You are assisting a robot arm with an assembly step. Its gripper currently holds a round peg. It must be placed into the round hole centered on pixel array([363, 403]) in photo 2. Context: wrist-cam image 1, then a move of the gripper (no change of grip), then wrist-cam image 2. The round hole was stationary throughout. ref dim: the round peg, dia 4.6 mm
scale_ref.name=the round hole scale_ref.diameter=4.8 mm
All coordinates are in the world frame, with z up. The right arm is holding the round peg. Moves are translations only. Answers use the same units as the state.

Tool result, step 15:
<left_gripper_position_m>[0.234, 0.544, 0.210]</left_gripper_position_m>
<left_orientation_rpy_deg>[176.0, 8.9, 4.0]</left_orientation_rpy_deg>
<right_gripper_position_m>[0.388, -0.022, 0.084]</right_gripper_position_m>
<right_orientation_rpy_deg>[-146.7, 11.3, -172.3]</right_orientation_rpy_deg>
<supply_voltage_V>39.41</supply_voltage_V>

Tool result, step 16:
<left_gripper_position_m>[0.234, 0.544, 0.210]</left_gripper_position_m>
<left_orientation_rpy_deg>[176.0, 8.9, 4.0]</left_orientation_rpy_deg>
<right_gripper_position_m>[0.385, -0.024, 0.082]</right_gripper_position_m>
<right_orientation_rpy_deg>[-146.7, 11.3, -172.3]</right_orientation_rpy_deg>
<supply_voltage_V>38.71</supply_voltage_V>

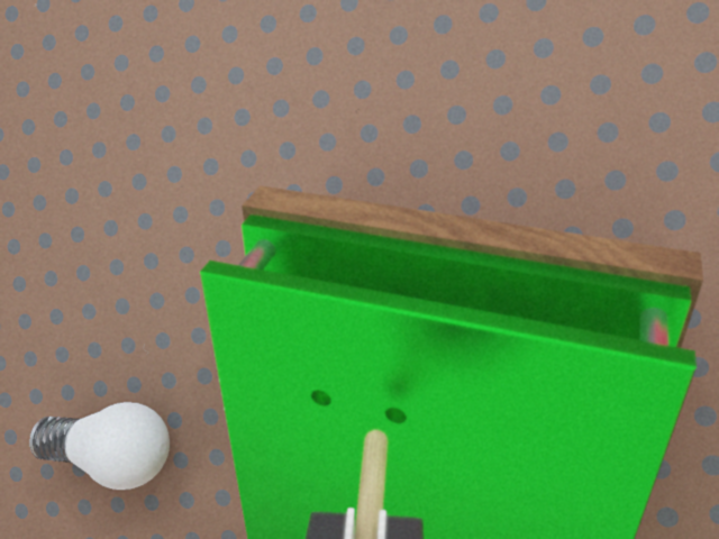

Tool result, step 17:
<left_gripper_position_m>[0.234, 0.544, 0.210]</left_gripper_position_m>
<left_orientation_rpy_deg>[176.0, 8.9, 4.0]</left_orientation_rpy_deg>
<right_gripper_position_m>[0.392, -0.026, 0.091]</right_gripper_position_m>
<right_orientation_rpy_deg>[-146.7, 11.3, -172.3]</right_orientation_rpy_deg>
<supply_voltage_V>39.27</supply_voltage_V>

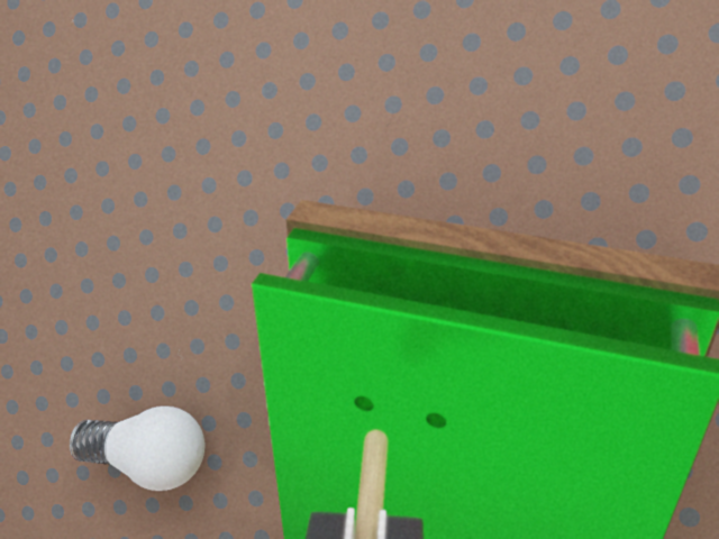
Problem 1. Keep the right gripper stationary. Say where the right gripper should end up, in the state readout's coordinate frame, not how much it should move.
[0.392, -0.026, 0.091]

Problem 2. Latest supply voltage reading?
39.27 V

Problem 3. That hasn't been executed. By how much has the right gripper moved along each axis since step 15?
[0.004, -0.004, 0.007]
